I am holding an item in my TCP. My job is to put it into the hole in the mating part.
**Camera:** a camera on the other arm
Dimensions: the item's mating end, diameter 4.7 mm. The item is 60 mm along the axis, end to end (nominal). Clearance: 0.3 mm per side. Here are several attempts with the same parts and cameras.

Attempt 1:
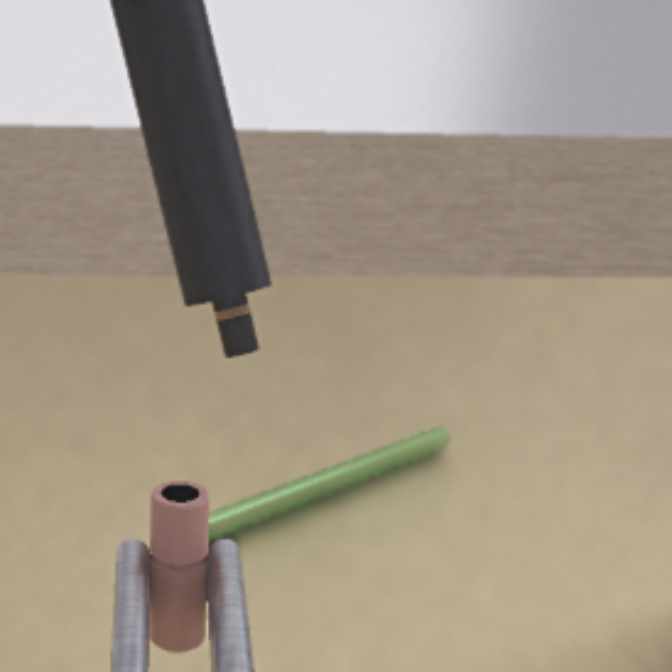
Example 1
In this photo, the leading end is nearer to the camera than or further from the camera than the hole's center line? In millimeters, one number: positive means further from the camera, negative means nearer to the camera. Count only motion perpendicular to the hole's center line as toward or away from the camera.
3.5
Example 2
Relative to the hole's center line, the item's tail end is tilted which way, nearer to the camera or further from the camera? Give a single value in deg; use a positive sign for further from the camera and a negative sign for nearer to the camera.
16
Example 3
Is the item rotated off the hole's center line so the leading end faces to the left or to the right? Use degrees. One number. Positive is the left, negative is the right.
-15
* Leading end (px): [242, 353]
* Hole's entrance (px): [180, 493]
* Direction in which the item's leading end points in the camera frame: [0.24, 0.96, 0.12]

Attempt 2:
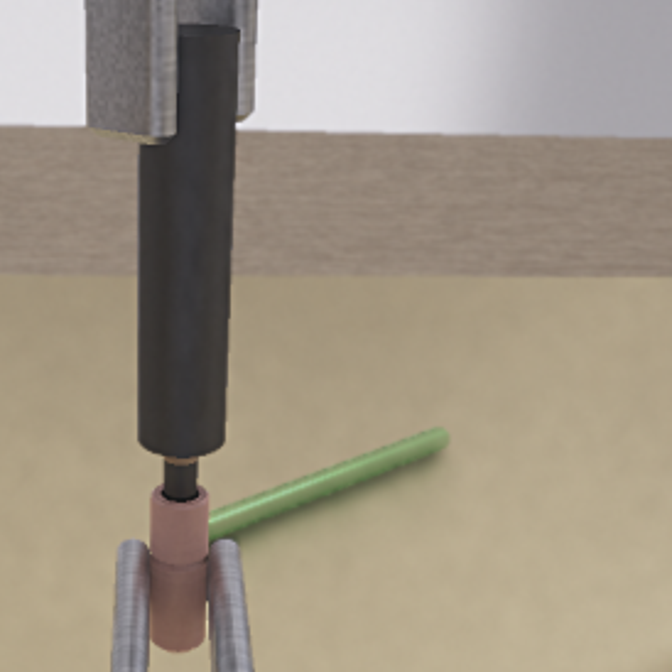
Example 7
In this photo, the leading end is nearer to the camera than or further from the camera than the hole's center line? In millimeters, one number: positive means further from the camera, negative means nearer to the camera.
0.1
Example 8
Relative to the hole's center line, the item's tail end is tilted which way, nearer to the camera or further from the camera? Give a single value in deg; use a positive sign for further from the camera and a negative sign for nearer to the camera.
0
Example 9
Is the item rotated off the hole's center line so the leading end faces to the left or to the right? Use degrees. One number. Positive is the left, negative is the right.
0
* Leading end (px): [180, 490]
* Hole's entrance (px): [180, 493]
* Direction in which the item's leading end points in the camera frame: [-0.01, 0.92, 0.40]

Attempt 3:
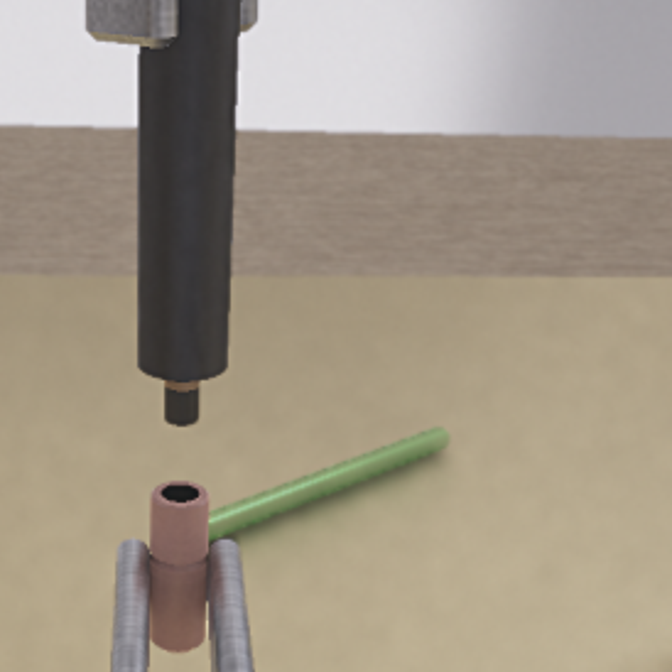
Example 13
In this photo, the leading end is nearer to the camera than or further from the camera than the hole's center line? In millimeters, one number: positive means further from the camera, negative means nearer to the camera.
0.0
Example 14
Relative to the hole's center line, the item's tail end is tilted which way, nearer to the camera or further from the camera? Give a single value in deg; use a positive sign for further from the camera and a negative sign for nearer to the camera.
0
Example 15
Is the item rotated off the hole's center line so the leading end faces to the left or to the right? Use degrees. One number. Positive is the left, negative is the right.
0
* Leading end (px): [181, 419]
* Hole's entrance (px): [180, 493]
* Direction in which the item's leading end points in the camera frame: [-0.01, 0.92, 0.40]
